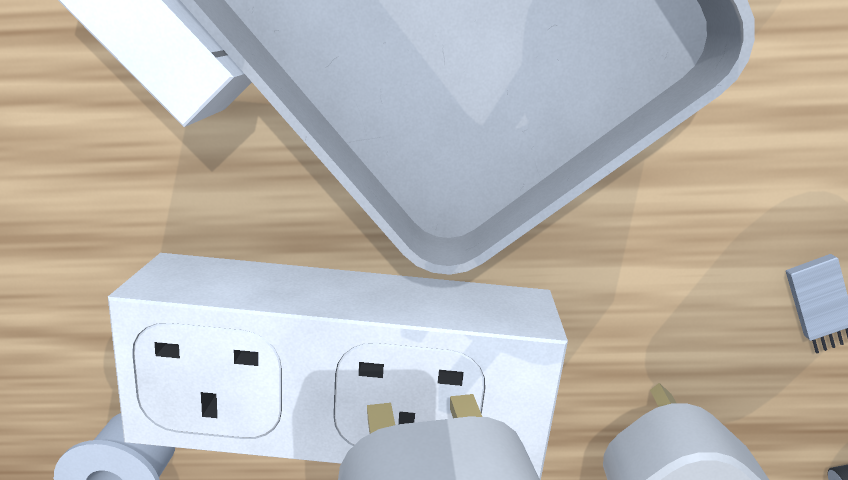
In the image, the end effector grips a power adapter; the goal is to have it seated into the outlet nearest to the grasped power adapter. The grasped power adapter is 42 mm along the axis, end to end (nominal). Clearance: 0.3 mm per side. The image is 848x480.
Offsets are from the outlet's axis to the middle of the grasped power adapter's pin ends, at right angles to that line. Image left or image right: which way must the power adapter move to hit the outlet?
Image left
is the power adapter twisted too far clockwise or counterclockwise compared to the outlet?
counterclockwise
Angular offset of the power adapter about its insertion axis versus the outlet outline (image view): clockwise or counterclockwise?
counterclockwise
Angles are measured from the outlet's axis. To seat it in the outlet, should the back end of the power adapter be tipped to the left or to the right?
left
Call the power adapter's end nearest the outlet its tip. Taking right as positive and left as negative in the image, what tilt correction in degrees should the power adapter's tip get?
12°
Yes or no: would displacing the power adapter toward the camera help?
Yes
